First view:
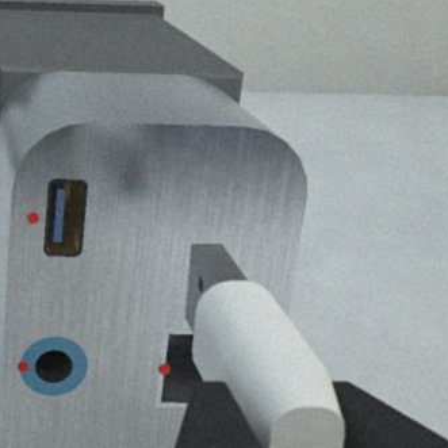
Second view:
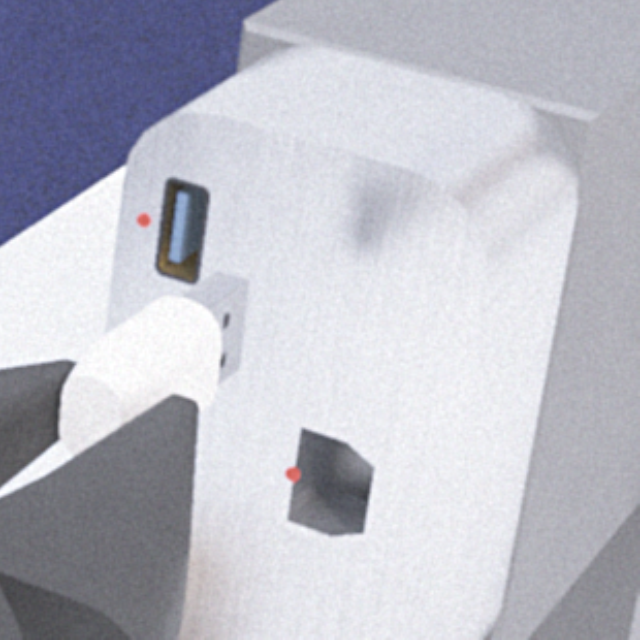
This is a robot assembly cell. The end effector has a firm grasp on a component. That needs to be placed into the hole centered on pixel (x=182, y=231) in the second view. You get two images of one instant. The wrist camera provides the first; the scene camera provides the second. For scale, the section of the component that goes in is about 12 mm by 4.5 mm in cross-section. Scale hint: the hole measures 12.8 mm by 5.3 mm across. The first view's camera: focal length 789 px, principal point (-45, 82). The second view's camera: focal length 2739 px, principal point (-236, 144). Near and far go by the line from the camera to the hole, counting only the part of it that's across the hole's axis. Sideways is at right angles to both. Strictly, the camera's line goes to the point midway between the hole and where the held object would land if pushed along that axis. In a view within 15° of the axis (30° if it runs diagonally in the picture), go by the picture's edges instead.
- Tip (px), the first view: (203, 281)
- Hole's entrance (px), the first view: (65, 218)
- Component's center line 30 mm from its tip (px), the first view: (288, 423)
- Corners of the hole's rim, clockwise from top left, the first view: (52, 182), (84, 183), (78, 253), (47, 252)
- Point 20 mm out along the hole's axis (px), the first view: (87, 278)
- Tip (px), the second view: (228, 319)
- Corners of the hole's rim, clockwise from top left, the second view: (169, 180), (206, 191), (194, 281), (158, 270)
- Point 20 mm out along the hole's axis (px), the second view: (110, 281)
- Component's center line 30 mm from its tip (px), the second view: (108, 407)
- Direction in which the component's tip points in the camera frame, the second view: [0.58, -0.28, 0.76]
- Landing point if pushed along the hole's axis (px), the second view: (300, 264)
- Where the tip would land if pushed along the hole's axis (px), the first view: (163, 218)
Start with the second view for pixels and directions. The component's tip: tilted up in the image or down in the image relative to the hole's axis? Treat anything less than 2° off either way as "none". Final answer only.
none
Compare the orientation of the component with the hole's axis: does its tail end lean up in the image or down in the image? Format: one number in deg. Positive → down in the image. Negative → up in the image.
-1
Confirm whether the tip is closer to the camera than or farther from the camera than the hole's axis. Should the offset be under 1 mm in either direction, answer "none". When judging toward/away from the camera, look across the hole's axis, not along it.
Closer
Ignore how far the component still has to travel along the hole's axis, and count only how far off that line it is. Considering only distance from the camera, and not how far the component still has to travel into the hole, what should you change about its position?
Move it farther from the camera
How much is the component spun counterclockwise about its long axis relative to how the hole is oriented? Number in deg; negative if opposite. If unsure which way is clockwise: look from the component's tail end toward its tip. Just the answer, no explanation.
+2
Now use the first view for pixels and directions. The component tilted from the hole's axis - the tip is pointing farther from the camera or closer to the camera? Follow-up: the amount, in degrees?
Farther, 1°
